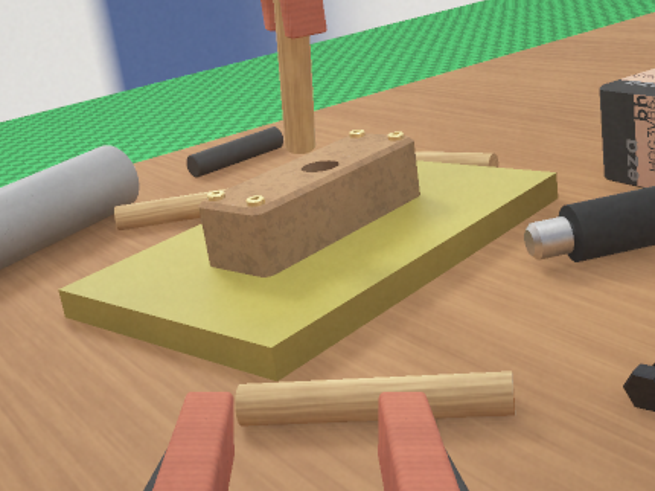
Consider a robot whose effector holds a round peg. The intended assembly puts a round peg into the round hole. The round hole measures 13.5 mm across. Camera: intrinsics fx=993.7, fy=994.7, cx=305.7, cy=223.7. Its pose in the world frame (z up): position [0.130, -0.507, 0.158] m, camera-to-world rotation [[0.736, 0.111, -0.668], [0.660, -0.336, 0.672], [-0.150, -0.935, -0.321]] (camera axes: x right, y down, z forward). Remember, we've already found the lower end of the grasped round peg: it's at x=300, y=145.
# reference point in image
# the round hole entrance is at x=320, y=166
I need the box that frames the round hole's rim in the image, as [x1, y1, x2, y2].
[301, 160, 339, 172]

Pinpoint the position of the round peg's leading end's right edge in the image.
x=315, y=144

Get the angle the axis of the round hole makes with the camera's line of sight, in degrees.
74 deg

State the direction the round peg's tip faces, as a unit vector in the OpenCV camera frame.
[0.05, 0.78, 0.62]

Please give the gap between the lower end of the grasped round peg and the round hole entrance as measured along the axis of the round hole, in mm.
10.4 mm

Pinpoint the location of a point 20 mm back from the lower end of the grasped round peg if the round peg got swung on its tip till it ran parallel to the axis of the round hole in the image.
x=291, y=87

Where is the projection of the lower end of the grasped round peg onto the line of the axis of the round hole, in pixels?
x=315, y=137

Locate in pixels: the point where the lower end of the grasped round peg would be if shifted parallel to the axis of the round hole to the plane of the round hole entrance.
x=305, y=175

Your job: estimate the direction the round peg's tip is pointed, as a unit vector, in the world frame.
[-0.29, 0.19, -0.94]

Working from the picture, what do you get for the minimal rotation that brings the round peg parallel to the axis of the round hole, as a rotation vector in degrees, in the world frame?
[-11, -17, 0]

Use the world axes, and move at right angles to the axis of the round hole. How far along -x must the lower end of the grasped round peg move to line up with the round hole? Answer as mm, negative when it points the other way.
1.6

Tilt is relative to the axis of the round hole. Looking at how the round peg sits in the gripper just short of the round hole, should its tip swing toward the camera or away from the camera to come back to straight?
Its tip should swing 20° toward the camera.

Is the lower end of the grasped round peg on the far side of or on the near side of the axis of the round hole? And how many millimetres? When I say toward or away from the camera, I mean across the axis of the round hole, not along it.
near side, 8.1 mm

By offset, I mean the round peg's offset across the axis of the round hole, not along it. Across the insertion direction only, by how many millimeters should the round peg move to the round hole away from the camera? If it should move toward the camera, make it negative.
+8.1 mm

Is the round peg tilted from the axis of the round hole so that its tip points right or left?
left
